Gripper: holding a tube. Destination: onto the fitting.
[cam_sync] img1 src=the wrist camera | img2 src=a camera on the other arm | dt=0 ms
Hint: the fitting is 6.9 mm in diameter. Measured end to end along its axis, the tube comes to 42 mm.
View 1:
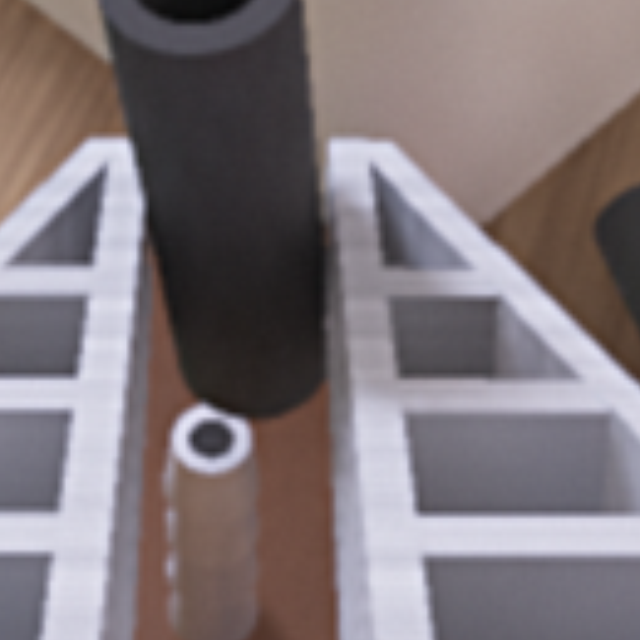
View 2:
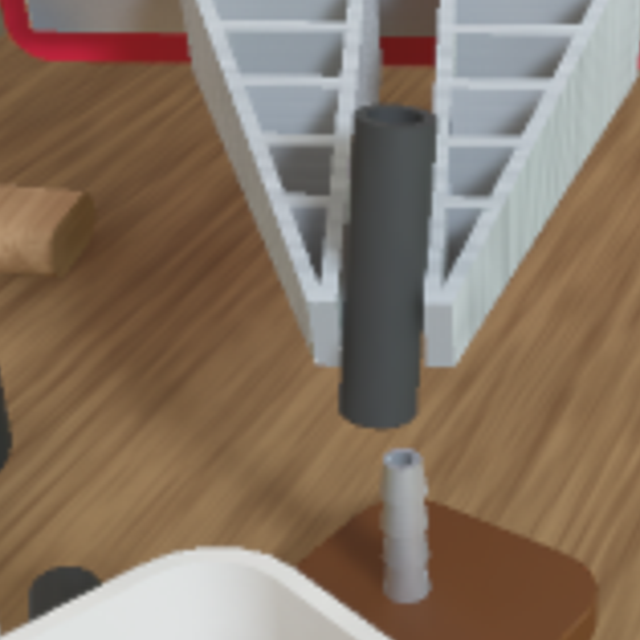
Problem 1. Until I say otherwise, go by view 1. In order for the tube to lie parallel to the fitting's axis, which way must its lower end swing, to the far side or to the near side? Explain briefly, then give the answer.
If it were straight, the tube would be seen about 36° from end-on
It's seen about 28° from end-on
Its upper end leans 36 - 28 = 8° to the near side, so its lower end points to the far side
=> near side
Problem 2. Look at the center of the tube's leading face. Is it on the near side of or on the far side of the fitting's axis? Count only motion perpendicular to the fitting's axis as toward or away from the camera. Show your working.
View 1: lower end at (255, 349), fitting at (211, 438)
View 2: lower end at (377, 412), fitting at (402, 458)
Let g be the gap along the axis, d the offset away from view 1's camera, and s the offset to the right in view 1
s ≈ 3.1 mm
In view 1 it looks 5.8 mm out along the axis: 0.55 g + 0.83 d - 0.02 s = 5.8
In view 2 it looks 6.5 mm out along the axis: 0.82 g - 0.58 d + 0.05 s = 6.5
Solving: g = 8.7 mm, d = 1.3 mm
=> far side
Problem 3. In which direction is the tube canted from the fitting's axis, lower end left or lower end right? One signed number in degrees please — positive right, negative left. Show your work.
Lower end at (255, 349)
30 mm back along its center line: (217, 100)
If it were straight, that would be at (259, 40)
The difference has a component of 42.6 px left
At about 17.36 px/mm, that's 42.6 / 17.36 = 2.5 mm
Its upper end leans asin(2.5 / 30) = 5° that way, so its lower end points right
=> 5
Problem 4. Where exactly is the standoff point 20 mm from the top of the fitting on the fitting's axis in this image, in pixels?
(209, 259)
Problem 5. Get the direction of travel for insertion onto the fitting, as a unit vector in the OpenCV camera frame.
[-0.01, 0.75, 0.66]
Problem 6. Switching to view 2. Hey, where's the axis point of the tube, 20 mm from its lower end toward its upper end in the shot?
(385, 277)
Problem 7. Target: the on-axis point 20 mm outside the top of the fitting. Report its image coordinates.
(397, 337)
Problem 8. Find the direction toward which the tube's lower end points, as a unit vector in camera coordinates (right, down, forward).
[-0.10, 0.90, 0.42]
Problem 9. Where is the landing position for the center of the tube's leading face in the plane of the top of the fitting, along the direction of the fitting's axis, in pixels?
(379, 463)
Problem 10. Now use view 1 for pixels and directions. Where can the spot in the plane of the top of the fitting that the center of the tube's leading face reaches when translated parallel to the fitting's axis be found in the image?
(254, 422)
